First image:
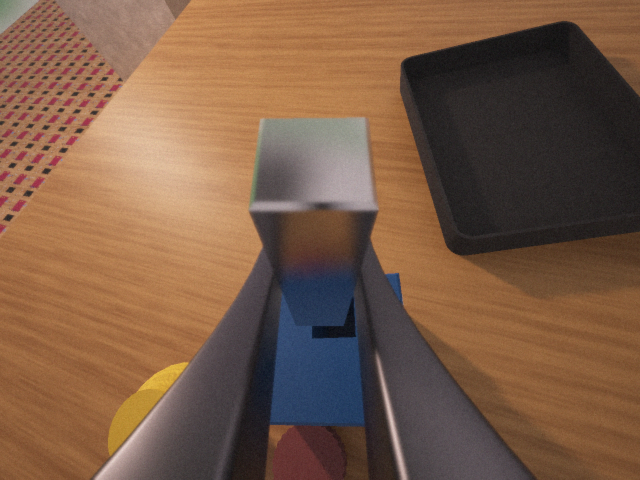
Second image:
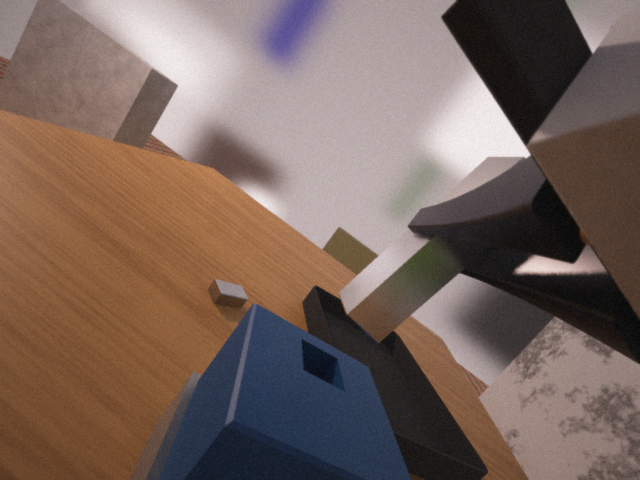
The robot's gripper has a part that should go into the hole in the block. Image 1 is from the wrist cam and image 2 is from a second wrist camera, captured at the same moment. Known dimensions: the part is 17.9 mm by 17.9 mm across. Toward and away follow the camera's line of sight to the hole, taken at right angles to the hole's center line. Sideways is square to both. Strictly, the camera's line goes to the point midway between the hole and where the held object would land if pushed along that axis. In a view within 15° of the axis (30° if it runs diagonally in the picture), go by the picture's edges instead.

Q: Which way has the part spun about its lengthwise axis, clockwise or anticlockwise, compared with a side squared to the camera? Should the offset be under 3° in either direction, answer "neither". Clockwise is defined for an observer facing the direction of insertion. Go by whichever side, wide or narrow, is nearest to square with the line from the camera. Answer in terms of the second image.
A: Anticlockwise
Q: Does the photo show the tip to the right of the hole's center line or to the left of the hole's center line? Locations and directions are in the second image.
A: Left
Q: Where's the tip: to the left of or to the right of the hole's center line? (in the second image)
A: Left
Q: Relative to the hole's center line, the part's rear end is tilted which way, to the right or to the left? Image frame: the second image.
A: Right
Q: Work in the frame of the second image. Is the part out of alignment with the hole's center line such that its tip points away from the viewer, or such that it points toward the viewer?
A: Toward
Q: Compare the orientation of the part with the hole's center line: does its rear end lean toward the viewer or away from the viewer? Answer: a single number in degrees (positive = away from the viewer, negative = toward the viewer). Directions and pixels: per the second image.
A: 5
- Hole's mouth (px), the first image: (333, 315)
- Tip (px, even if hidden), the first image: (319, 302)
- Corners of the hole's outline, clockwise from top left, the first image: (312, 295), (353, 293), (355, 337), (311, 338)
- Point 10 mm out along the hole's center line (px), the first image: (329, 310)
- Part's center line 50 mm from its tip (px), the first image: (317, 247)
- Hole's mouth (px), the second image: (322, 363)
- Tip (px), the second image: (356, 317)
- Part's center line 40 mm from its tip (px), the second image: (433, 249)
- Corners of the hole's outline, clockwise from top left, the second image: (301, 338), (337, 358), (345, 392), (303, 370)
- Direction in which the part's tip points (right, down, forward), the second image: [-0.72, 0.68, 0.11]
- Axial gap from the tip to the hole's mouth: 25 mm
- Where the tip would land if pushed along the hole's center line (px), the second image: (319, 363)
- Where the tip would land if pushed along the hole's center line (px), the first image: (330, 316)
